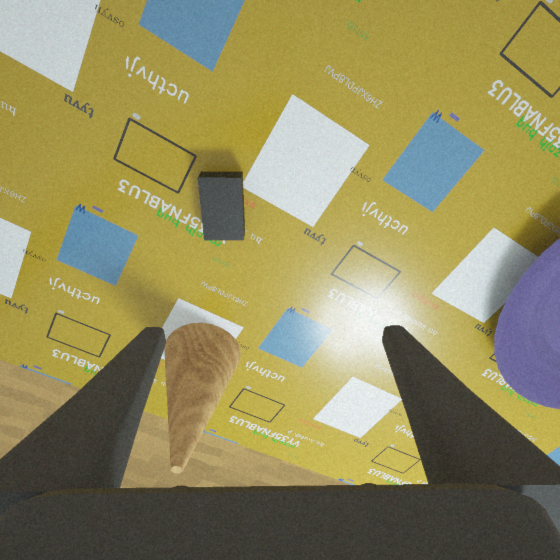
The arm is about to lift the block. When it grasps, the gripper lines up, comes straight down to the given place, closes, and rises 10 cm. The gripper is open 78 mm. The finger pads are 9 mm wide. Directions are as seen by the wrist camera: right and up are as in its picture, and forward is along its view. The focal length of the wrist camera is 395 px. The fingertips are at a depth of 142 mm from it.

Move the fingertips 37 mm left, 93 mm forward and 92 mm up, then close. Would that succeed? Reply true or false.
false

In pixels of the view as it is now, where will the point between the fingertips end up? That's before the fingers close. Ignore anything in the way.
(213, 158)

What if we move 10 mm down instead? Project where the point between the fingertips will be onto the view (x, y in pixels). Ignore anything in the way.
(275, 362)

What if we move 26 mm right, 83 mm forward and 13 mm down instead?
(322, 336)

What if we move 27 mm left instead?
(200, 334)

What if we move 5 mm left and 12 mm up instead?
(259, 301)

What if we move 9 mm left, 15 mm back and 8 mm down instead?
(246, 365)

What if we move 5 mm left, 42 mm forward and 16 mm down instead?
(263, 356)

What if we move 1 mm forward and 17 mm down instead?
(274, 382)

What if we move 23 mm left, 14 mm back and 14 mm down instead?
(201, 383)
